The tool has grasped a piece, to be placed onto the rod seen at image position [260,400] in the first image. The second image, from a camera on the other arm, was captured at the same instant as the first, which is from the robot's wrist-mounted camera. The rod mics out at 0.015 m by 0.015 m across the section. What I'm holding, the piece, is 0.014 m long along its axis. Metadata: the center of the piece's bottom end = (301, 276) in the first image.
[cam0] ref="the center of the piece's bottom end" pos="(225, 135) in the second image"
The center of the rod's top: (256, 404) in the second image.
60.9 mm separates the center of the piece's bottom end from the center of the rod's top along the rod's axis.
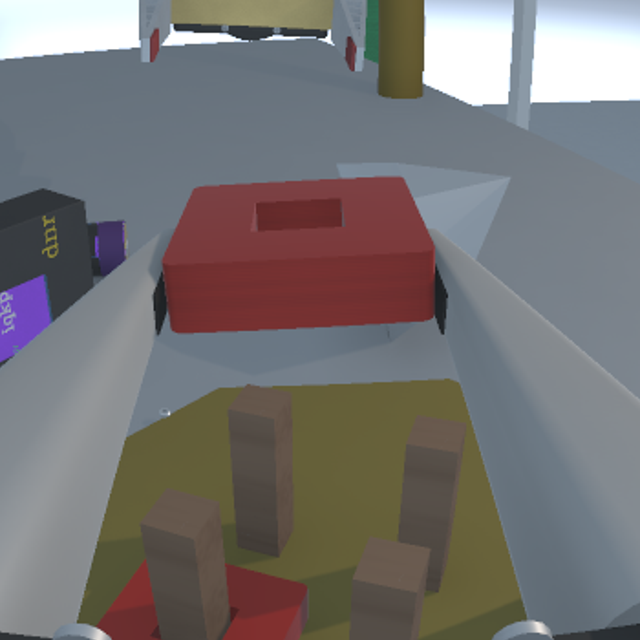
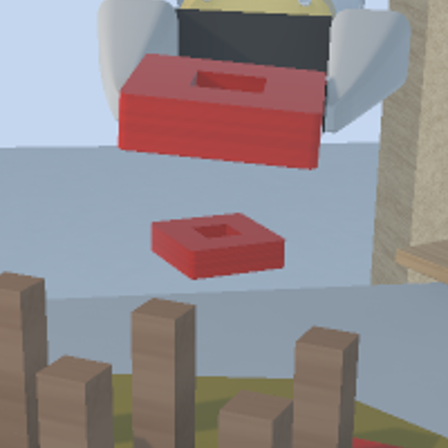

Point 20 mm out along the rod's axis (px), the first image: (258, 343)
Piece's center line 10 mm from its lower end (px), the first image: (299, 233)
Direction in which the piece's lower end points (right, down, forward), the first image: [0.05, 0.94, 0.34]
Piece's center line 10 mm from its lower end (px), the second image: (228, 98)
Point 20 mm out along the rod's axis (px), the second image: (258, 333)
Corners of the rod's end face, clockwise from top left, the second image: (219, 410), (242, 389), (293, 399), (272, 420)
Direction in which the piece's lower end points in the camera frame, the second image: [-0.10, 0.89, 0.45]
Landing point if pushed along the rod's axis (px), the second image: (222, 344)
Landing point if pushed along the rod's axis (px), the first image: (302, 489)
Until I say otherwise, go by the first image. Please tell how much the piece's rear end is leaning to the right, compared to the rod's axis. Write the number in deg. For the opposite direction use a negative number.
-3
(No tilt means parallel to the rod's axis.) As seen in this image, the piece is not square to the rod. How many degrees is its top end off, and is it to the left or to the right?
3 degrees, to the left
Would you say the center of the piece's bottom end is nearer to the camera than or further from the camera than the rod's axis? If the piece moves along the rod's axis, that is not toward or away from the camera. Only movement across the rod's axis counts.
Nearer
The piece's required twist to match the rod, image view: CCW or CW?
CW
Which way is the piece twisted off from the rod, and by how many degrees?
Counterclockwise, 19°
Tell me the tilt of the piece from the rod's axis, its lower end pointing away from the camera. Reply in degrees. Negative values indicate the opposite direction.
-2
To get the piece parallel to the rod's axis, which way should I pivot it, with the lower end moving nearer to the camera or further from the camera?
Further
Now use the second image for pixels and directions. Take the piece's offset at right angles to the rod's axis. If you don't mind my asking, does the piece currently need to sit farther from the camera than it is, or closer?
closer
